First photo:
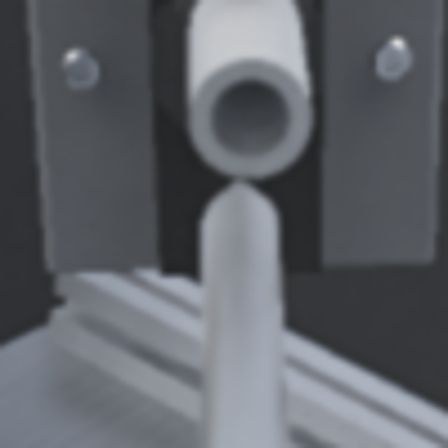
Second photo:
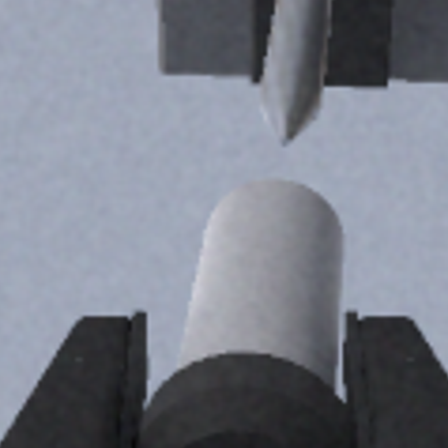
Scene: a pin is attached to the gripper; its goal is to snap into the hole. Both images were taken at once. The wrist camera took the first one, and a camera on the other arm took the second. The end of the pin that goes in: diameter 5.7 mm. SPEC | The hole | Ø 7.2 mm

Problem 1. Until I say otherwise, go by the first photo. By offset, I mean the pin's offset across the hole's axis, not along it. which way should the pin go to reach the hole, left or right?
right
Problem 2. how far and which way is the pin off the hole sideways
1.2 mm left
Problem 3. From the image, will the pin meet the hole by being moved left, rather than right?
No
